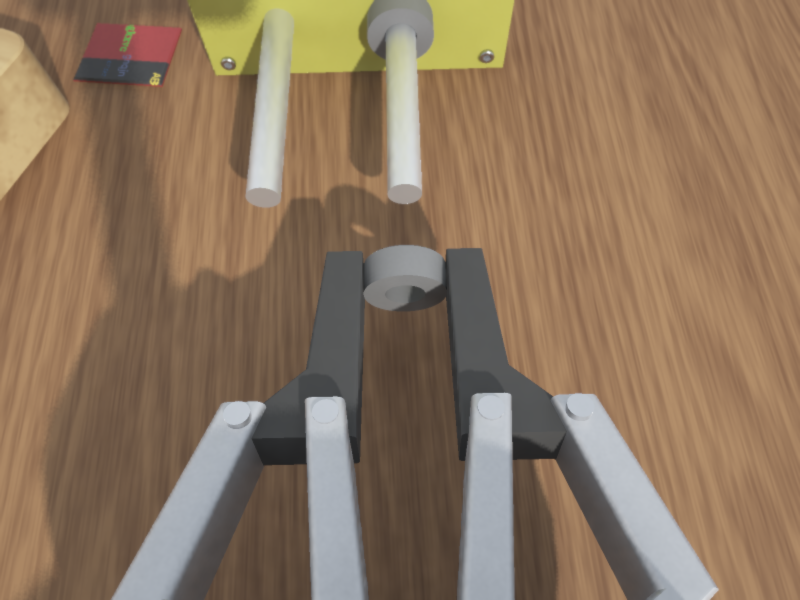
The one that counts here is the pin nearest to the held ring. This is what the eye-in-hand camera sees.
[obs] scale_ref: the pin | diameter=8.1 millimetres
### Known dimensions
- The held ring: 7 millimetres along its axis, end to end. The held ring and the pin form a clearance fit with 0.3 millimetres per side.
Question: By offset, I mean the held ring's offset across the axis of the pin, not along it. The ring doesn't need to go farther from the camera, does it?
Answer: Yes, it does.
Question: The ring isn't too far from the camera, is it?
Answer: No, it isn't.
